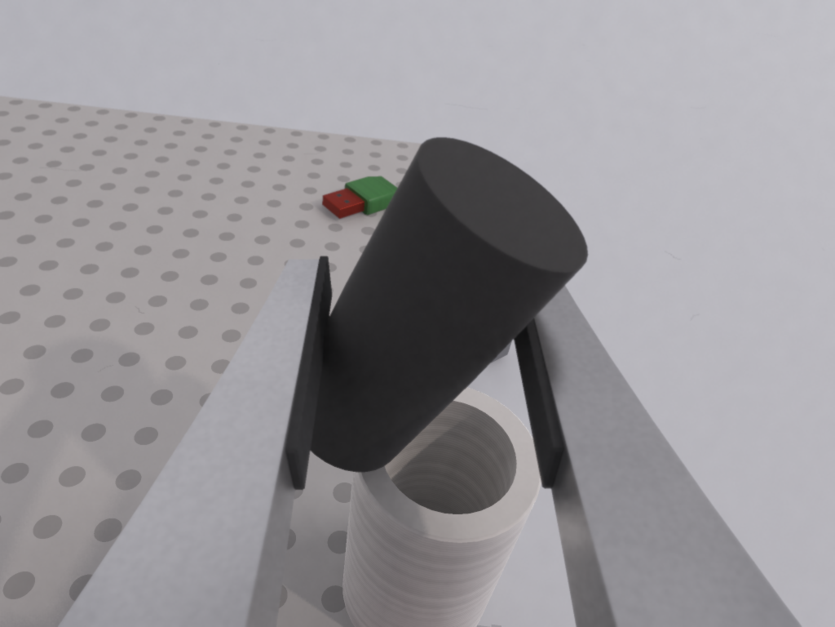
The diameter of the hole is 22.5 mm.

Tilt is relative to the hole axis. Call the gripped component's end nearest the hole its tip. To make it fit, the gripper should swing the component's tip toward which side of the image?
Right
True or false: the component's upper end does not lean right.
false
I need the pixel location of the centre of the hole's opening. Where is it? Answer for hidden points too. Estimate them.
(449,452)
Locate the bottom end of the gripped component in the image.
(347,417)
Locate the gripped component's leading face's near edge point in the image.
(335,467)
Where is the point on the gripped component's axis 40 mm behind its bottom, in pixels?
(484,229)
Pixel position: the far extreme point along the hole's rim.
(454,400)
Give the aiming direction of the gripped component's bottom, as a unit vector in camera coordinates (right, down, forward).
[-0.48, 0.66, 0.58]
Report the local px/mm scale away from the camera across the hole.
5.0
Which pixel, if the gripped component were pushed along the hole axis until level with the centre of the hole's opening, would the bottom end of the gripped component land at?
(346,438)
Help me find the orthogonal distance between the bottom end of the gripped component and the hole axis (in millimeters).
17 mm
